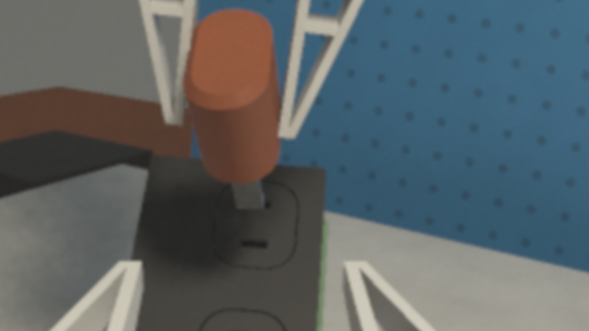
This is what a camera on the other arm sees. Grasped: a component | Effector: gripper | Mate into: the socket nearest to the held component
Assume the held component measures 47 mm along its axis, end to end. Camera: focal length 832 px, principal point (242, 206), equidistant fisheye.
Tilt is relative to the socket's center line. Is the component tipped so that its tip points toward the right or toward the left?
Its tip points toward the right.
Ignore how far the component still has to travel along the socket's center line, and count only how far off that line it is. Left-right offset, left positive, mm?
1 mm
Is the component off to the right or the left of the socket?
It's off to the left.
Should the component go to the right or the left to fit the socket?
It should go to the right.
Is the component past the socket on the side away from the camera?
No
